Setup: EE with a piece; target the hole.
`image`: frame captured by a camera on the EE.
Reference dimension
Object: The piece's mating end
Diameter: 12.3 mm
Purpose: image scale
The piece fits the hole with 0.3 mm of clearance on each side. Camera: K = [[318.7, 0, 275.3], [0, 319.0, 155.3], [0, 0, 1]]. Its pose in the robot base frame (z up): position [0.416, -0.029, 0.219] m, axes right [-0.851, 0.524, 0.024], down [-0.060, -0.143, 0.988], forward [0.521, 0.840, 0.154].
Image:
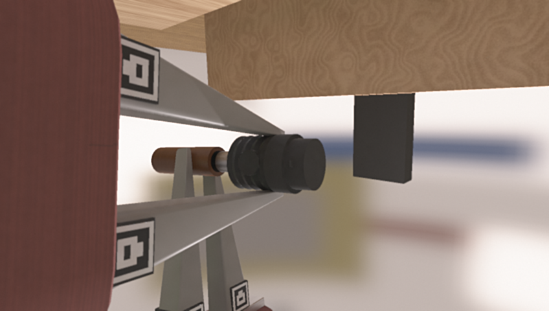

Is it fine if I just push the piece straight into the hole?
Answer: Yes. It's lined up and straight, so push it straight in.
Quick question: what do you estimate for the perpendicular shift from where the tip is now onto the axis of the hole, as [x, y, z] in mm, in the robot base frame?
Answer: [0.0, -0.1, 0.0]
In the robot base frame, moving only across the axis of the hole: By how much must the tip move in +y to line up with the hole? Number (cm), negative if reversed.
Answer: 0.0
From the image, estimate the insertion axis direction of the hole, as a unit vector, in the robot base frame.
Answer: [1.00, 0.00, 0.05]
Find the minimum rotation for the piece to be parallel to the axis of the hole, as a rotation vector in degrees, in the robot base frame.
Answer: [0, 0, 0]
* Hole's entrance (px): [218, 161]
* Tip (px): [221, 161]
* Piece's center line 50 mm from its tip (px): [296, 163]
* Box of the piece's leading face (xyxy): [215, 151, 228, 171]
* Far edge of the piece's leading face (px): [228, 161]
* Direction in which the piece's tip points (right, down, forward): [-0.85, -0.01, 0.53]
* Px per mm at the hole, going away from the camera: 1.1
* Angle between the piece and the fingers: 90 deg
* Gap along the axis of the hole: 0.3 cm
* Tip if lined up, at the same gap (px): [221, 161]
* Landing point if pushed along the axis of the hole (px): [218, 161]
